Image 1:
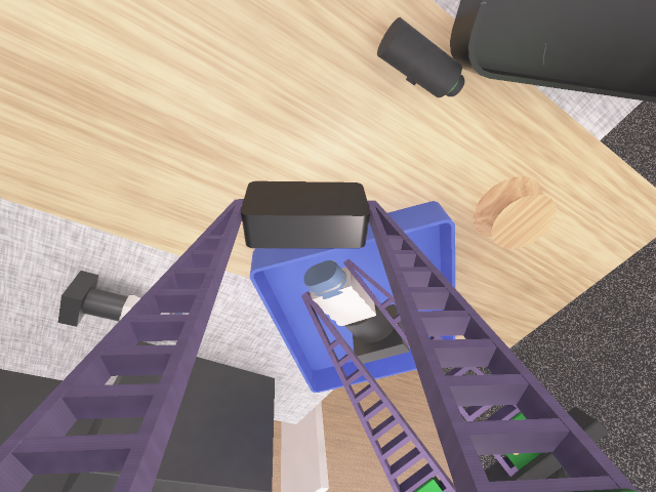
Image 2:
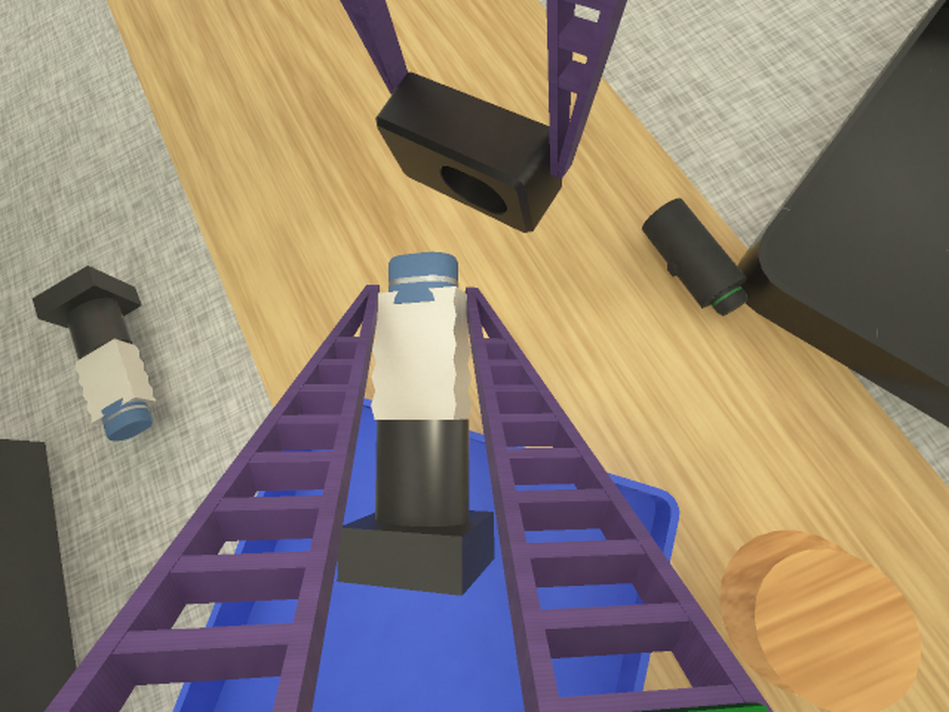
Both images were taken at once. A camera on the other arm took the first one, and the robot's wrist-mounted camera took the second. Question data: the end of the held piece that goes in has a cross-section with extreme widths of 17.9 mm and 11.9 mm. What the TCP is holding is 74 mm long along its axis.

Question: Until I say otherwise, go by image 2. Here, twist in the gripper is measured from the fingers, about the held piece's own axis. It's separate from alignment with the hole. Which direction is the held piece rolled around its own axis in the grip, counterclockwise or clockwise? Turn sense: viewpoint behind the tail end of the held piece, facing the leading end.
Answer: Counterclockwise

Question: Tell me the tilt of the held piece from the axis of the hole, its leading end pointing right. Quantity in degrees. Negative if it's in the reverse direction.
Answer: -31.5

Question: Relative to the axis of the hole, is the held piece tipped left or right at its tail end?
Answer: Right

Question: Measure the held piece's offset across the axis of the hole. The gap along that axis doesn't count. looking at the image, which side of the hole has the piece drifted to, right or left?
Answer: left

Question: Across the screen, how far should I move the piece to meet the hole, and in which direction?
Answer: 1 mm to the right

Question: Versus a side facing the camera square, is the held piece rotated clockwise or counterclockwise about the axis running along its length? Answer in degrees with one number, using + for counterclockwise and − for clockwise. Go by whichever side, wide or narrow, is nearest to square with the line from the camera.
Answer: 23.4

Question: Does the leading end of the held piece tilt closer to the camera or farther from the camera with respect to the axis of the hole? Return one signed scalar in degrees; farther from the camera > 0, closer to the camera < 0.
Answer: 10.2

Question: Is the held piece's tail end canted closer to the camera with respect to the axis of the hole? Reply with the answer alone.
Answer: Yes
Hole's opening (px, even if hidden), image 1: (321, 231)
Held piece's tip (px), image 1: (319, 272)
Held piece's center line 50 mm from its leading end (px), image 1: (365, 320)
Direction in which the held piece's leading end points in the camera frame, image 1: [-0.49, -0.57, -0.66]
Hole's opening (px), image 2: (473, 191)
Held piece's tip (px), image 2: (423, 260)
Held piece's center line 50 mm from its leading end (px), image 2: (421, 462)
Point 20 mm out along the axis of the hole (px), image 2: (430, 254)
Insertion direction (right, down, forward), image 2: [0.54, -0.84, 0.09]
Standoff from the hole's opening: 22 mm
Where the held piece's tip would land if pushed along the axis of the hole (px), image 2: (471, 188)
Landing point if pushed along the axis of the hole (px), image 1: (321, 232)
